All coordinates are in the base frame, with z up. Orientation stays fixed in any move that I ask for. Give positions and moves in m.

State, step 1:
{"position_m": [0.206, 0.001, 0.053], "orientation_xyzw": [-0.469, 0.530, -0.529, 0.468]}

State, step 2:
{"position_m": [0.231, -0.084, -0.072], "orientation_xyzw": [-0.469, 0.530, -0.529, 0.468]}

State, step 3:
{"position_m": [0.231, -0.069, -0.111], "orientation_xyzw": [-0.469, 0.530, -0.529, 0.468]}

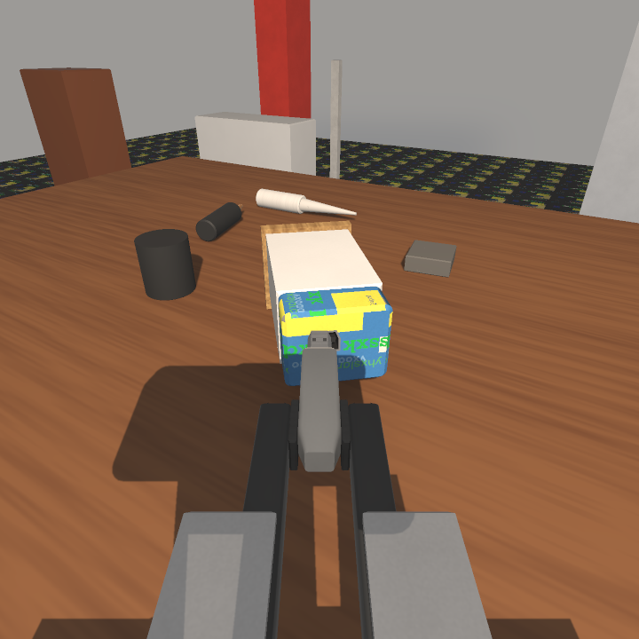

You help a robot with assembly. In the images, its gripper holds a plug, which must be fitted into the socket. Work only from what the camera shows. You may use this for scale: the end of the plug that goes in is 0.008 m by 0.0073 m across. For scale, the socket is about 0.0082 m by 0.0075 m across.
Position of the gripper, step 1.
[0.206, 0.001, 0.053]
